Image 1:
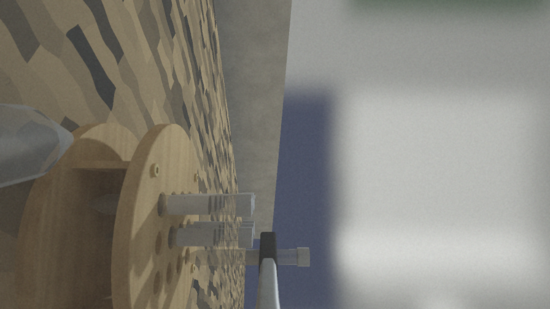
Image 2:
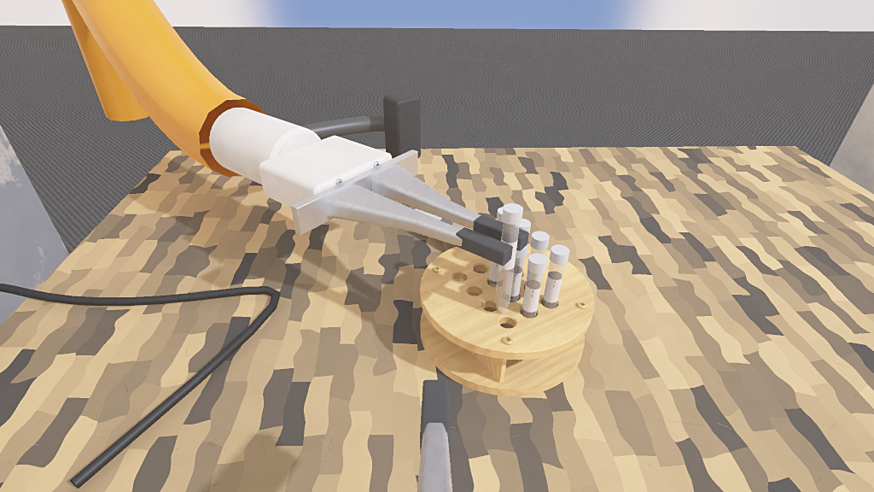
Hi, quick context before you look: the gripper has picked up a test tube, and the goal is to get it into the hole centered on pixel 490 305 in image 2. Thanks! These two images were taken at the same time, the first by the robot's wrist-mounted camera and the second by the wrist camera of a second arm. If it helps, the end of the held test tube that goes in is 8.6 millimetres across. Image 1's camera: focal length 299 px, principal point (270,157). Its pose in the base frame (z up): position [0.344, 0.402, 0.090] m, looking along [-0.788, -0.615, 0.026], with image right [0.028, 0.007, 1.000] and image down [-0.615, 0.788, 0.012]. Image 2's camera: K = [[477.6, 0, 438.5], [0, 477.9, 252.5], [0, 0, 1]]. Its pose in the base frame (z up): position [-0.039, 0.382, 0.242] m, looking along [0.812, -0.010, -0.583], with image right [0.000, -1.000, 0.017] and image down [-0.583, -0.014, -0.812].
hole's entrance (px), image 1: (179,263)
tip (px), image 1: (184,257)
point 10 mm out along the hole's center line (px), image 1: (198,263)
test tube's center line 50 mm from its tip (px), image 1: (271,257)
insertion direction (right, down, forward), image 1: [-1.00, -0.01, -0.03]
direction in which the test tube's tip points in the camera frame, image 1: [-1.00, 0.00, 0.00]
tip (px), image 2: (500,312)
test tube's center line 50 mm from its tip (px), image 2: (509,242)
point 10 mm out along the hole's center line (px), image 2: (491,292)
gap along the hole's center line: 0.2 mm
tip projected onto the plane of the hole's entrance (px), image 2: (500,312)
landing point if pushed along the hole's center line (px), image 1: (183,257)
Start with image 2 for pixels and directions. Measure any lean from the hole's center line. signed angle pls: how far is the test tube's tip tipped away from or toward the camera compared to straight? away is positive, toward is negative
-1.6°
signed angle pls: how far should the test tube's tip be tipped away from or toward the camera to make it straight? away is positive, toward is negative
+1.6°
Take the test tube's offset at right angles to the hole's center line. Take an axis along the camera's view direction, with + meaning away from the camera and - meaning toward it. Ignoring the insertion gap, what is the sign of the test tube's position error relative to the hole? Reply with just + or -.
-
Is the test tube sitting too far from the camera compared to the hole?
No
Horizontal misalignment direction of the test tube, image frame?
right
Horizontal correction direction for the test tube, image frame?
left
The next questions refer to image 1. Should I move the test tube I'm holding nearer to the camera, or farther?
I should move it nearer.
